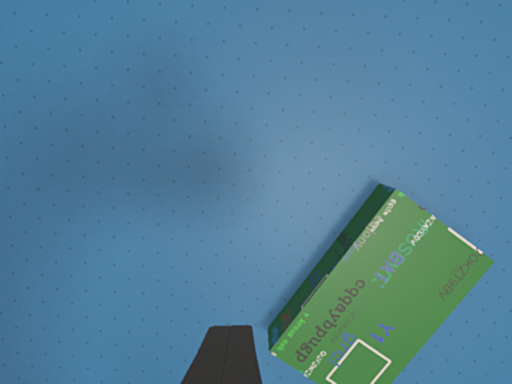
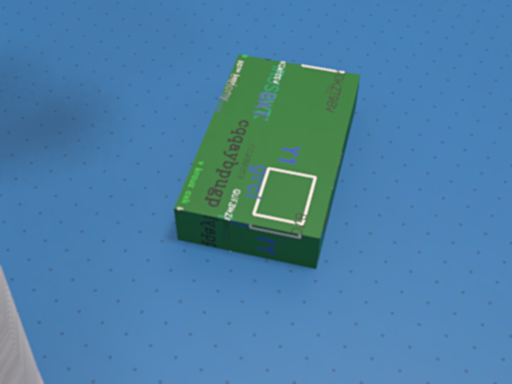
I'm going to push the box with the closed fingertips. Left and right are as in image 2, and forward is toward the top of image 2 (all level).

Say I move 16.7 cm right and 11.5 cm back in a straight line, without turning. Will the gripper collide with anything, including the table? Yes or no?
No
